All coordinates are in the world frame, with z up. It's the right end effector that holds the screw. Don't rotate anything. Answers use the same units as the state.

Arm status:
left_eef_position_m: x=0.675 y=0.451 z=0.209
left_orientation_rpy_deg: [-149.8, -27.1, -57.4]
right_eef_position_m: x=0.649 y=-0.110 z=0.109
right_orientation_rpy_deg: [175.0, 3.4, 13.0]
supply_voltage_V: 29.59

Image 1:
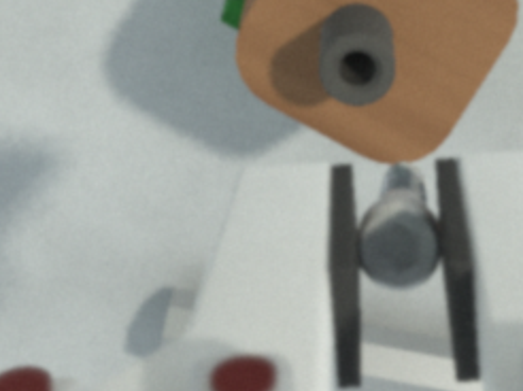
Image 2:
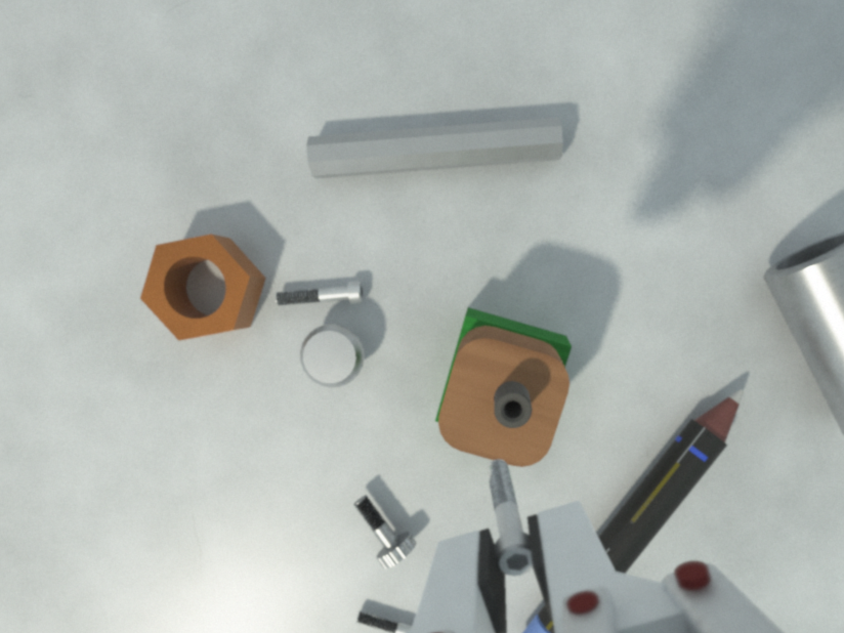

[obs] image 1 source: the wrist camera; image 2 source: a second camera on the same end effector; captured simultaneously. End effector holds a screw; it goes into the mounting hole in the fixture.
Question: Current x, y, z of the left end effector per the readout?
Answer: x=0.675 y=0.451 z=0.209
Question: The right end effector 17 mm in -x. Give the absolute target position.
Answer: x=0.632 y=-0.110 z=0.109
